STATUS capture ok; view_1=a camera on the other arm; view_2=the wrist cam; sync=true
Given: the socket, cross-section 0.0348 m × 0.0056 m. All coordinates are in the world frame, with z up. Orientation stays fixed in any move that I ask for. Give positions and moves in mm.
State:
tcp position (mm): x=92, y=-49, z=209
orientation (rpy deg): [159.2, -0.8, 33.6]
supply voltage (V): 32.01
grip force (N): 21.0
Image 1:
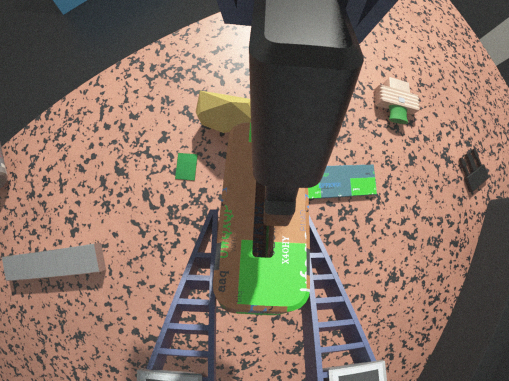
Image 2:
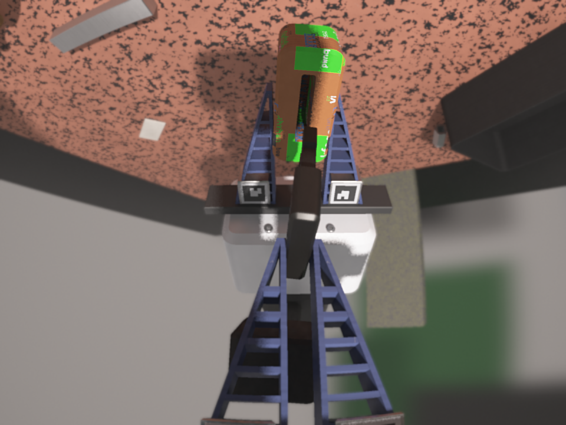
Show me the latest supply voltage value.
32.01 V
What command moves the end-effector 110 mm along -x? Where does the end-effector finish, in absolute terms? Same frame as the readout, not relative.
x=-18, y=-49, z=209
